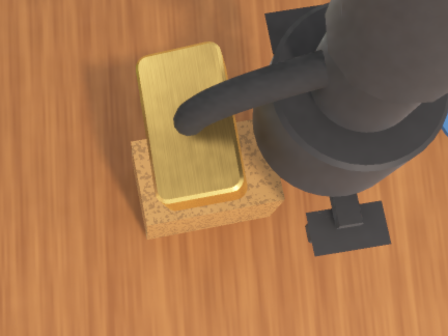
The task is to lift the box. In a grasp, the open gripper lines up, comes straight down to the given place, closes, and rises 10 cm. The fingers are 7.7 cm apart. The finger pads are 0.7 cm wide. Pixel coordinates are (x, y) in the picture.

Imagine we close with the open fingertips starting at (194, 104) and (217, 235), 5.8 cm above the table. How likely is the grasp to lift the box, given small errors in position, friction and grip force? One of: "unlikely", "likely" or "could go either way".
could go either way
